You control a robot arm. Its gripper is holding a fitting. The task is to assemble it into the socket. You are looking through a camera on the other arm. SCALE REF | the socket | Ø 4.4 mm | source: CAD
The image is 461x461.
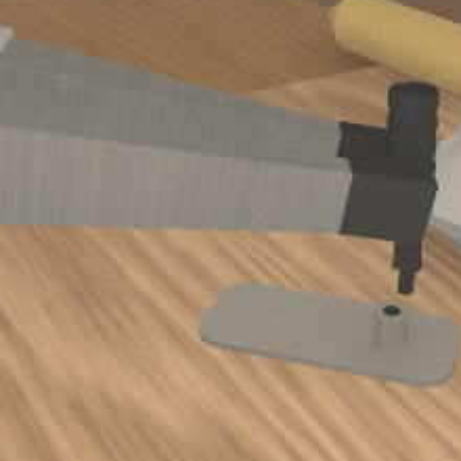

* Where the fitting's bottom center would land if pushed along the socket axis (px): (404, 312)
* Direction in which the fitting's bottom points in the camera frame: [-0.02, 0.91, 0.42]

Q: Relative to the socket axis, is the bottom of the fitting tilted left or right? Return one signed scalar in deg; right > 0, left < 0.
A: +1

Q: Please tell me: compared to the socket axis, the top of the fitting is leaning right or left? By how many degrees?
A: Left, 1°
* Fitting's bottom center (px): (406, 291)
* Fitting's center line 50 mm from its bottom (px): (413, 94)

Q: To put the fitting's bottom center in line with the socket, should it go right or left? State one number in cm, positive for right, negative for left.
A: -0.3

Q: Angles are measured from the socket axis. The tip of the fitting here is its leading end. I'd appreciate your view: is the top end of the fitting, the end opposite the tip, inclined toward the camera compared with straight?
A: No
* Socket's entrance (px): (391, 311)
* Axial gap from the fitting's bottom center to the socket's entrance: 0.6 cm
